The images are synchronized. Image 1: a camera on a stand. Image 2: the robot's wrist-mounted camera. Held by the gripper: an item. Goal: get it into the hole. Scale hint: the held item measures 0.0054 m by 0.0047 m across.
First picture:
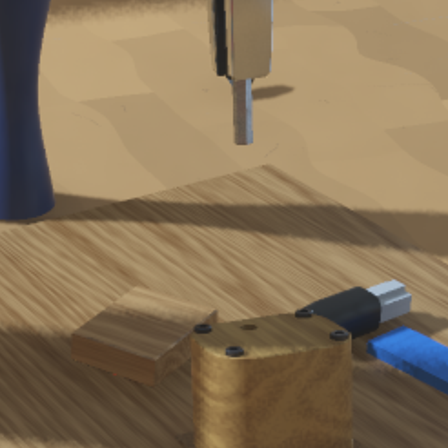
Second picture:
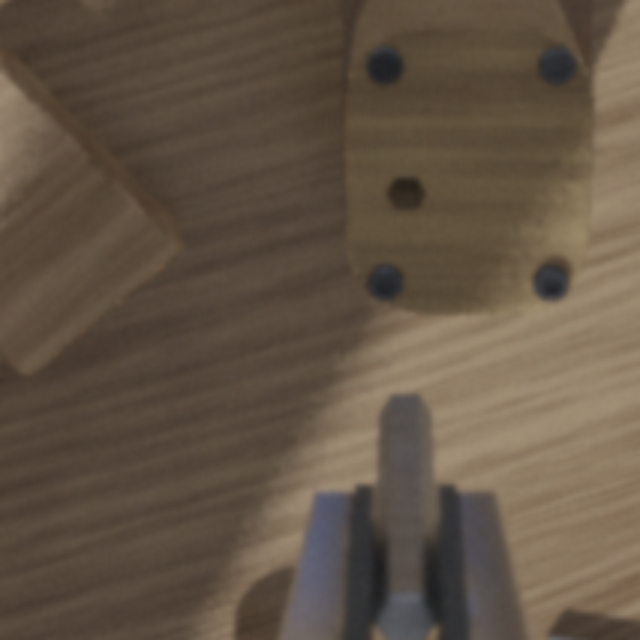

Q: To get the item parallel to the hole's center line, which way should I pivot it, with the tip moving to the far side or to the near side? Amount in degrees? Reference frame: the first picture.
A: 0.1° to the near side
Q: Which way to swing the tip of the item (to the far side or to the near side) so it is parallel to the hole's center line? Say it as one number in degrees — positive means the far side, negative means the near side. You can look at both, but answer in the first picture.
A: -0.1
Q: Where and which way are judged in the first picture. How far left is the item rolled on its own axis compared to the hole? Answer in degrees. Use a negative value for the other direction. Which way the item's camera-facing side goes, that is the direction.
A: 0.0
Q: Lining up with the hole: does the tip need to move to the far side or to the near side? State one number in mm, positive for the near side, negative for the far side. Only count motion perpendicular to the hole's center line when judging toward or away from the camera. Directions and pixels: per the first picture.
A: 0.0
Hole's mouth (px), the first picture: (248, 327)
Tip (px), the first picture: (243, 143)
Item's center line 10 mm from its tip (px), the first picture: (242, 109)
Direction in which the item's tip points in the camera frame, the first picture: [0.09, 0.96, 0.28]
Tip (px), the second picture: (405, 412)
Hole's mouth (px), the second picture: (406, 193)
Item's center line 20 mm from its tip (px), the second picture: (405, 538)
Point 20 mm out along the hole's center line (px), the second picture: (406, 255)
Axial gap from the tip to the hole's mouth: 56.1 mm
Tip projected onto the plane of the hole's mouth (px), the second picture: (406, 194)
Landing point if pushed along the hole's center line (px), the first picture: (248, 327)
